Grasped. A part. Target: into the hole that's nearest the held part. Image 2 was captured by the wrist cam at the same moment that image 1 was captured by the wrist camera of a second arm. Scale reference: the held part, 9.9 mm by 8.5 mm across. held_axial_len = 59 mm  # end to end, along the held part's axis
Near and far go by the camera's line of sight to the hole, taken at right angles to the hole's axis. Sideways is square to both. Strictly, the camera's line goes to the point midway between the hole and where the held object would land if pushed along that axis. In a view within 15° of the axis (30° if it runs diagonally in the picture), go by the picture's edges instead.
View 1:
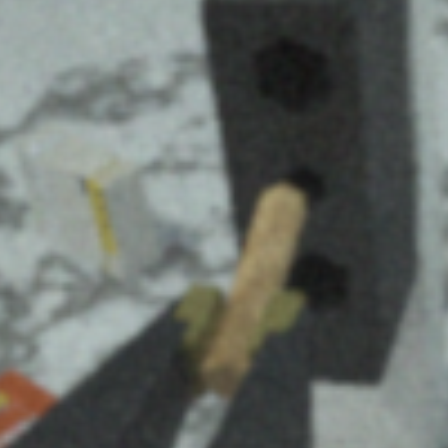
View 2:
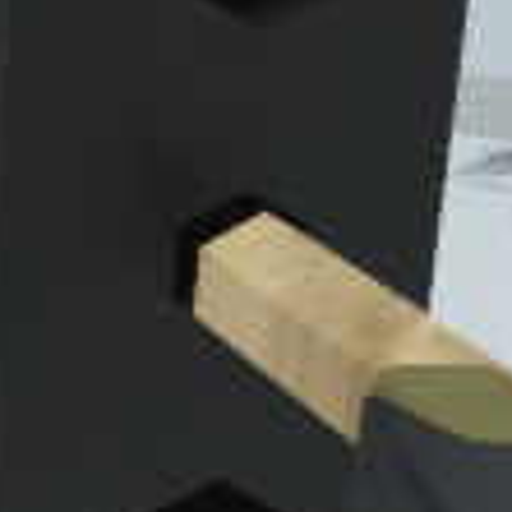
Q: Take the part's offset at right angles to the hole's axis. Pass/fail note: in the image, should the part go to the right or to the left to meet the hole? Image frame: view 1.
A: To the right

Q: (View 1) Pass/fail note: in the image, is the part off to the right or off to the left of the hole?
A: Off to the left

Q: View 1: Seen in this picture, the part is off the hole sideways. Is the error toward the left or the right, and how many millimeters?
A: Toward the left, 3 mm

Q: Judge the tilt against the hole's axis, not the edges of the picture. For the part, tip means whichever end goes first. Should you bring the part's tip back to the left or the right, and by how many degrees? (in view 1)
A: The right, 4°

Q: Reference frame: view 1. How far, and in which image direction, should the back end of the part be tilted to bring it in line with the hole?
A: 4° to the left
